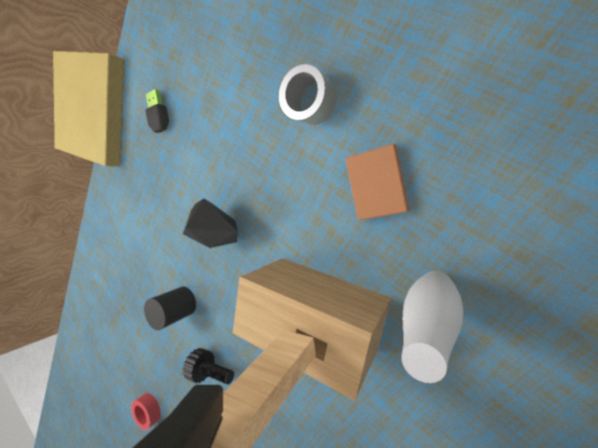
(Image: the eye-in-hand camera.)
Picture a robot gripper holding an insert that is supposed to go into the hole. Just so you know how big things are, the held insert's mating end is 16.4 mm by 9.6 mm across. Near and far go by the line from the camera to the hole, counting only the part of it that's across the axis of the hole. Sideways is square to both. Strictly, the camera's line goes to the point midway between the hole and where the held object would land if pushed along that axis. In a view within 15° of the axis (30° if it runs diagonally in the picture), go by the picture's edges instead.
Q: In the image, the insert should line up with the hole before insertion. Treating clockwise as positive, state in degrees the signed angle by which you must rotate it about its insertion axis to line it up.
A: +14°
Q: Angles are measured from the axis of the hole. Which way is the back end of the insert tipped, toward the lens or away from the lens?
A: Away from the lens
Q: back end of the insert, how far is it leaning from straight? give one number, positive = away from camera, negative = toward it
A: +7°
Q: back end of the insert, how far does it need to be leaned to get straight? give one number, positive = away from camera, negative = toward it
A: -7°
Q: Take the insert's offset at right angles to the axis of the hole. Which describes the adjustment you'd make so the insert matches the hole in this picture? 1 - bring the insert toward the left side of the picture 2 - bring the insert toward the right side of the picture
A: 2
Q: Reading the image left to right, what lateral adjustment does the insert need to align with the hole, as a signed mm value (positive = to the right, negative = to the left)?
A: +4.2 mm
